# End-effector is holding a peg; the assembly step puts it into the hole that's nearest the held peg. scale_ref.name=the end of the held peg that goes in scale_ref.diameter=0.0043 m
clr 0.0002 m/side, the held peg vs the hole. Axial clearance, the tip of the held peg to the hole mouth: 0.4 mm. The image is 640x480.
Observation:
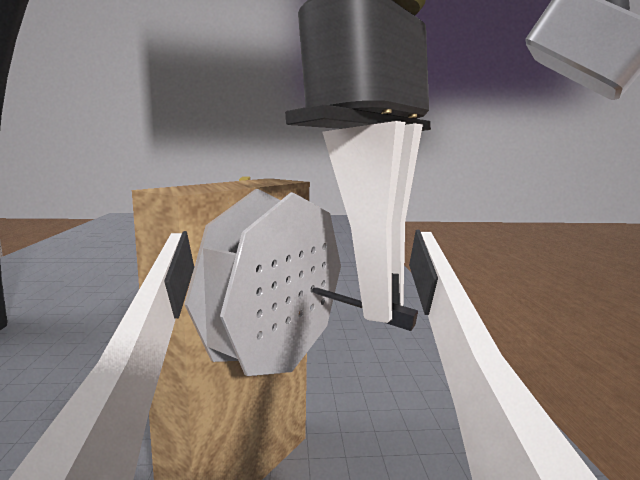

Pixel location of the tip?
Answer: (313, 289)
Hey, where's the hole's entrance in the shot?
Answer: (312, 288)
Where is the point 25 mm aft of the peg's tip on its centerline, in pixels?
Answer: (350, 301)
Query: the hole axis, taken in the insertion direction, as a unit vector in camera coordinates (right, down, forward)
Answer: [-0.83, -0.14, 0.54]
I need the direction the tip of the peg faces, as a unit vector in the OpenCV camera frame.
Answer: [-0.89, -0.22, 0.40]
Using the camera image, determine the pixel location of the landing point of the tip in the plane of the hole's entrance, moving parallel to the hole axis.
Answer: (312, 289)
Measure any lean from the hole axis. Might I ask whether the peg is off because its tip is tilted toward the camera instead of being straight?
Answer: Yes
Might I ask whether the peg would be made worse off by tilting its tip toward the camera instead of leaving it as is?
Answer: Yes
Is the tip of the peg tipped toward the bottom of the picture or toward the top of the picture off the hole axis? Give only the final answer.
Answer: Up
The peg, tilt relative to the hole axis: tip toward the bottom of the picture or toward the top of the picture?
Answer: Up
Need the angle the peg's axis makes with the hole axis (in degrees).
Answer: 10
